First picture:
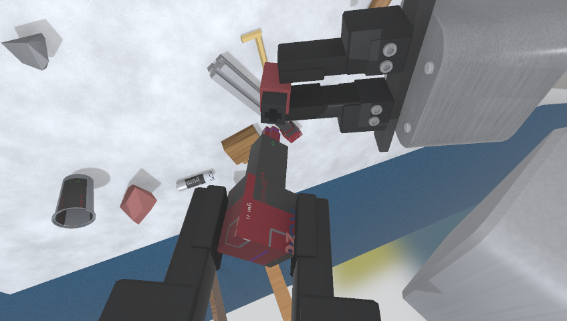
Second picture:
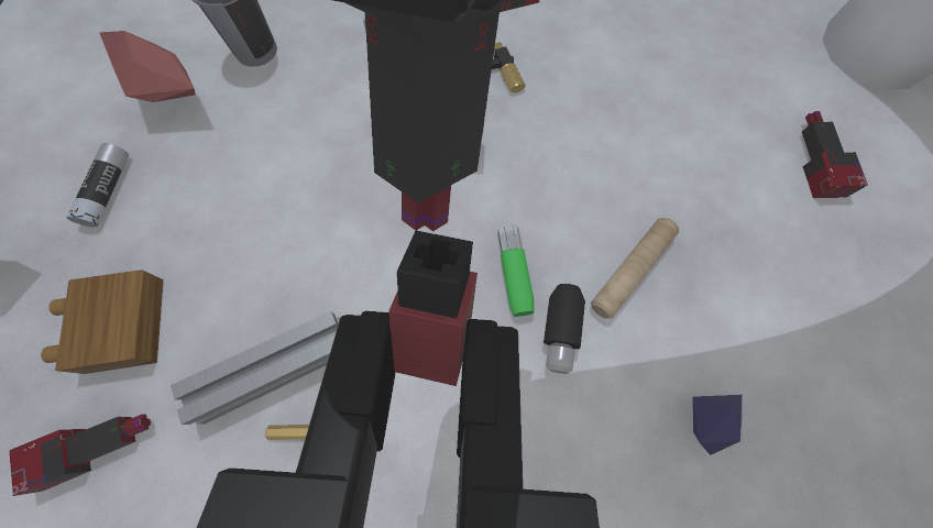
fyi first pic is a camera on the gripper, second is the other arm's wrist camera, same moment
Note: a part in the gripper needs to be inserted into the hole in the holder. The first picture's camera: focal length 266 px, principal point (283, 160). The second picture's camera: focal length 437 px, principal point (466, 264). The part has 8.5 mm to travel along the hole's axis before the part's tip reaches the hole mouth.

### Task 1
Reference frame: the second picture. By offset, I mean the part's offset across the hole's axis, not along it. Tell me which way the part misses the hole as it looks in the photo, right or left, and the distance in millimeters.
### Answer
Left, 2 millimeters
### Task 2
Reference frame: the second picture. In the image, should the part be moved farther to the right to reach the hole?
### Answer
Yes
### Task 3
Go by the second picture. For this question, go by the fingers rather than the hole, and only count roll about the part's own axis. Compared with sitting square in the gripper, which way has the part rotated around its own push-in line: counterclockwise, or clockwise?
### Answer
It has rotated clockwise, by 31 degrees.
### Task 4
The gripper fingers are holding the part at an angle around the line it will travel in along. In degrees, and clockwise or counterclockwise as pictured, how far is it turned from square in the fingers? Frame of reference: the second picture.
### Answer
31 degrees, clockwise
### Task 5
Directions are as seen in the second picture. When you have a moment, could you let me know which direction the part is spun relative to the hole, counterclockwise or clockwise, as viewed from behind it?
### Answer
Clockwise
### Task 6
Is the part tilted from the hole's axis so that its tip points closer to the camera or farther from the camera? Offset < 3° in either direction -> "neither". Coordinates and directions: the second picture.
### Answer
neither
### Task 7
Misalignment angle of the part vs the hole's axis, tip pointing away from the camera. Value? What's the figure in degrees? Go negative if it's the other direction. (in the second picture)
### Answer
0
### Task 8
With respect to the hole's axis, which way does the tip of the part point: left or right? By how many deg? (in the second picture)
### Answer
2° left
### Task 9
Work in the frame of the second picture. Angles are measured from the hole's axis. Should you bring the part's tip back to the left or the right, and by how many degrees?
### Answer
The right, 2°
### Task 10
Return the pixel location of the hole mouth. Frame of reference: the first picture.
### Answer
(273, 115)
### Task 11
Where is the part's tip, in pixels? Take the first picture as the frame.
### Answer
(271, 131)
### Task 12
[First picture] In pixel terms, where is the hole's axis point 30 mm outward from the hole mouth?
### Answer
(266, 166)
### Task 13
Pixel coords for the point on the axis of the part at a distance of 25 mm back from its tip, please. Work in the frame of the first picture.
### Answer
(265, 175)
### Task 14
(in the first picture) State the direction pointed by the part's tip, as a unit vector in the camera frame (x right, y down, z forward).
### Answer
[0.06, -0.76, 0.65]
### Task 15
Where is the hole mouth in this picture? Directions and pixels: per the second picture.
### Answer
(436, 254)
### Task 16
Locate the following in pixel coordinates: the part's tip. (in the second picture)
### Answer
(425, 216)
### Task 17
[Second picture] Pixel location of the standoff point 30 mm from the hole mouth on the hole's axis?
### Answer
(441, 97)
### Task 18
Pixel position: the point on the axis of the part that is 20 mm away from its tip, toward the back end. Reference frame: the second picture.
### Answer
(429, 105)
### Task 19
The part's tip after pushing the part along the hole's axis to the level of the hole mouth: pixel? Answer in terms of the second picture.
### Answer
(424, 252)
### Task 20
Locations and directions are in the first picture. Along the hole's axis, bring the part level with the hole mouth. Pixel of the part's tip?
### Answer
(273, 119)
